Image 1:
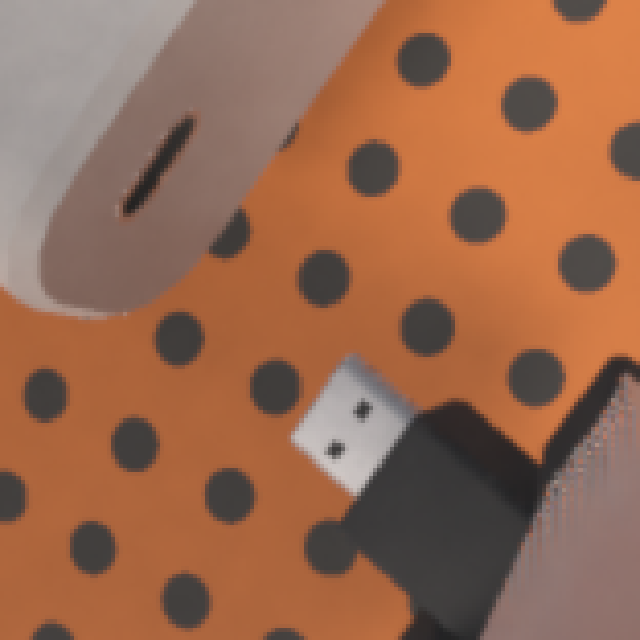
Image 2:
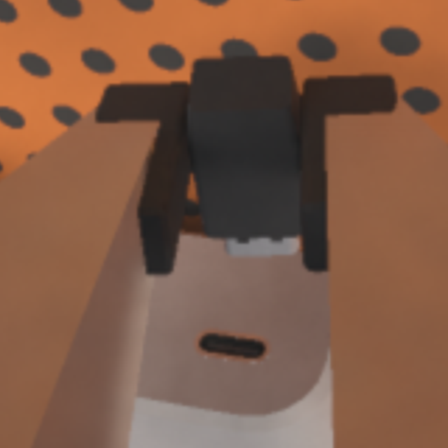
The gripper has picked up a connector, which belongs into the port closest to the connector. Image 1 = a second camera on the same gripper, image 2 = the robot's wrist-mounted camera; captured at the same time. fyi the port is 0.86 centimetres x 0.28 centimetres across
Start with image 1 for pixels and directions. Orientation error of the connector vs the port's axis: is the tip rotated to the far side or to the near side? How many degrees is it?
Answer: Near side, 2 degrees
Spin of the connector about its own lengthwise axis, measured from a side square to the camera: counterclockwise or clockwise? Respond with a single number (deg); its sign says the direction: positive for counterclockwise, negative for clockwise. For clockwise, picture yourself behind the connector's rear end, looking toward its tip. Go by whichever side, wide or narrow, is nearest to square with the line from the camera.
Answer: 25
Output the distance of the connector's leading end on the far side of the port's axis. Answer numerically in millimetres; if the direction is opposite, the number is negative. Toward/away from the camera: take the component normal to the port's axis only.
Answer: 4
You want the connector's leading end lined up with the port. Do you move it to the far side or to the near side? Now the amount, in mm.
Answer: Near side, 4 mm
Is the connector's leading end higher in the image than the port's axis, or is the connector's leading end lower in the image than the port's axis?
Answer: Lower
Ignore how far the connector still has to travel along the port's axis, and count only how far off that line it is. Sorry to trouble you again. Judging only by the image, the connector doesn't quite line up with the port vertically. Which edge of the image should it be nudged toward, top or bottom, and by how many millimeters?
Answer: Top, 5 mm
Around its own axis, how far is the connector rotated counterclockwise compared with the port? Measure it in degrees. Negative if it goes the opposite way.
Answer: 13
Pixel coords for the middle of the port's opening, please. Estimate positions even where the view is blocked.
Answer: [158, 166]
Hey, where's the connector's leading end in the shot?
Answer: [322, 396]
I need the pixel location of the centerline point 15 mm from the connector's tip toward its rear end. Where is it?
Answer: [484, 537]
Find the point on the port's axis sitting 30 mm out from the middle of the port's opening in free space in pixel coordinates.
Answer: [484, 419]
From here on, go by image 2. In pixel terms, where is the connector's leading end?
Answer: [262, 248]
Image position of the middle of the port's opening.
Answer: [232, 346]
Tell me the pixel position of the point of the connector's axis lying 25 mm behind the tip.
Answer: [241, 95]
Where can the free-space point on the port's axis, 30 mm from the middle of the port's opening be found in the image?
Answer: [184, 203]
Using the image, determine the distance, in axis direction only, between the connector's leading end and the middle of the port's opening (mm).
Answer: 19 mm
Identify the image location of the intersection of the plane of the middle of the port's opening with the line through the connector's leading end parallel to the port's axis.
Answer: [284, 332]
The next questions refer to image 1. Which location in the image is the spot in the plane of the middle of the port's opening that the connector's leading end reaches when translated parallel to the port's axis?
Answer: [130, 241]
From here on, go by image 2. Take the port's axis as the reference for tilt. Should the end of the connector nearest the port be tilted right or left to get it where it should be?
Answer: right
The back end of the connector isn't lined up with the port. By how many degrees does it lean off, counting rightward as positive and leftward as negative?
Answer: +4°
